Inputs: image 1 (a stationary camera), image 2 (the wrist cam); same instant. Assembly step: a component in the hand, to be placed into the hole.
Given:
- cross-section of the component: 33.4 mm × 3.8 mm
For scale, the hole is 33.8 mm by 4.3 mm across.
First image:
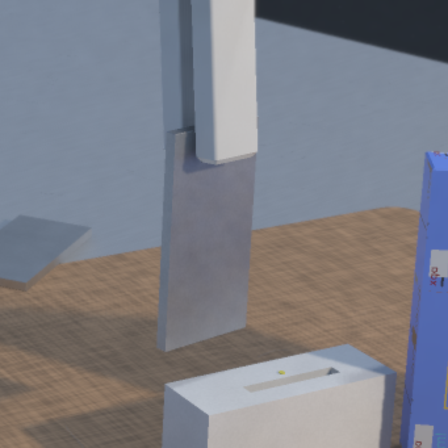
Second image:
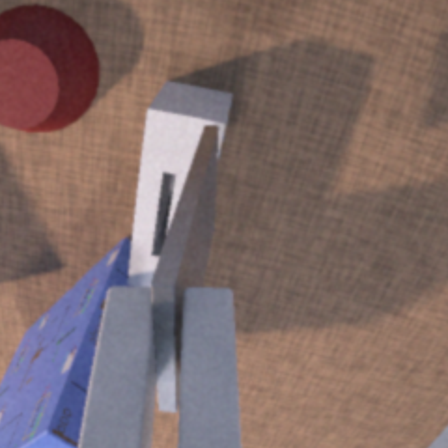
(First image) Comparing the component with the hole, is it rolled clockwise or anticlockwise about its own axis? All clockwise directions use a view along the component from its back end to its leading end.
anticlockwise
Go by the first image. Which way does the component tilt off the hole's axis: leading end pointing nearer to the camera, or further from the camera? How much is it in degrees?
0°
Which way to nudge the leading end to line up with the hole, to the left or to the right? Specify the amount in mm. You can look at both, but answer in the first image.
right, 27.7 mm
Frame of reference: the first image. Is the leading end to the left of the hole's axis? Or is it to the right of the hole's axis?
left
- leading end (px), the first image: [201, 337]
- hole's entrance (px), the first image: [291, 379]
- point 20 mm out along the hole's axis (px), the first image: [295, 319]
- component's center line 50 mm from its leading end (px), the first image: [209, 183]
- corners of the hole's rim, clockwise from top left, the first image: [242, 386], [331, 366], [340, 372], [250, 392]
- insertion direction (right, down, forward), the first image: [0.00, 0.96, 0.28]
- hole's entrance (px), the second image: [162, 217]
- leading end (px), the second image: [210, 178]
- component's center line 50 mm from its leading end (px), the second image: [181, 290]
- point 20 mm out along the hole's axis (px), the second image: [150, 251]
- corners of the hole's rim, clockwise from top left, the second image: [162, 171], [176, 174], [162, 257], [151, 255]
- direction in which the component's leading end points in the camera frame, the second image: [0.13, -0.71, 0.70]
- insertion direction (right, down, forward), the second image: [0.13, -0.71, 0.70]
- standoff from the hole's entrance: 13.3 mm
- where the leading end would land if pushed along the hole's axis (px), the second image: [215, 159]
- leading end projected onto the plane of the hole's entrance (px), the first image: [199, 377]
